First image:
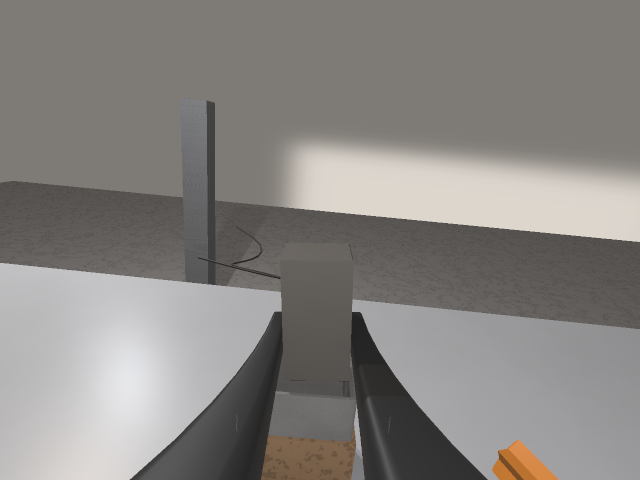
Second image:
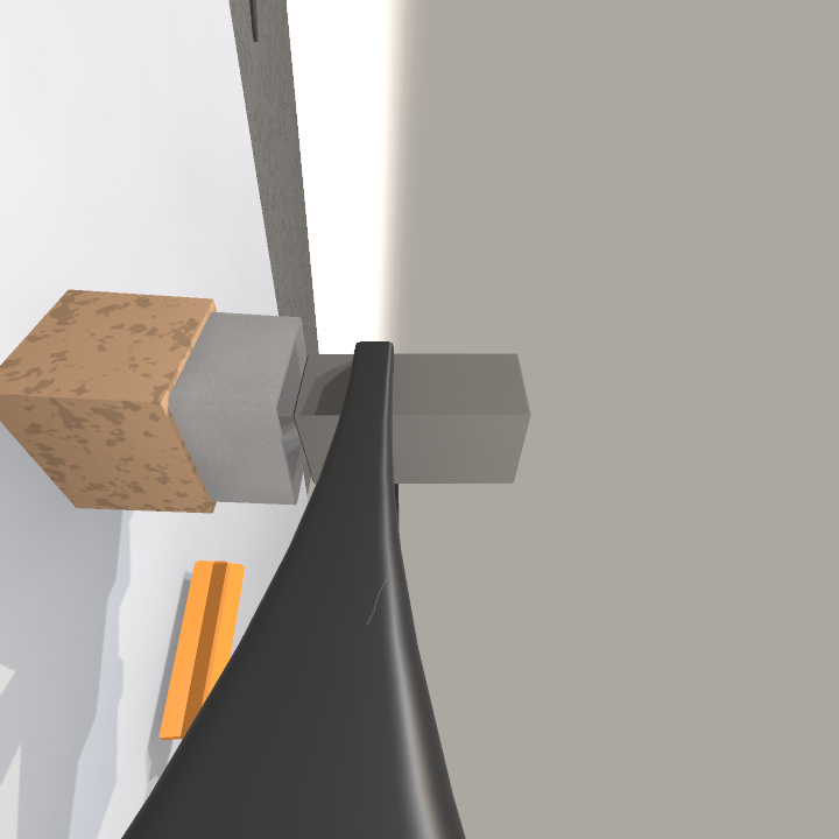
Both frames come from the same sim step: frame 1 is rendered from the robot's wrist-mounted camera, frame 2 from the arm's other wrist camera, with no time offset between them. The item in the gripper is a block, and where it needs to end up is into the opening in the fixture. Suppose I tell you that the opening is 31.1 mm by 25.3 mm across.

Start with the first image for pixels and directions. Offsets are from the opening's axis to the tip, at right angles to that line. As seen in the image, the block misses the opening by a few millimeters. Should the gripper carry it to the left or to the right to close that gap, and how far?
To the left, 2.1 mm
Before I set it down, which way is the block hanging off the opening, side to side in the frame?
Right
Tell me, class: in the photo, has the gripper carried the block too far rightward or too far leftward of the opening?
It has carried it too far rightward.
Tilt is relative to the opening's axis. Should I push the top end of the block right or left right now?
Right
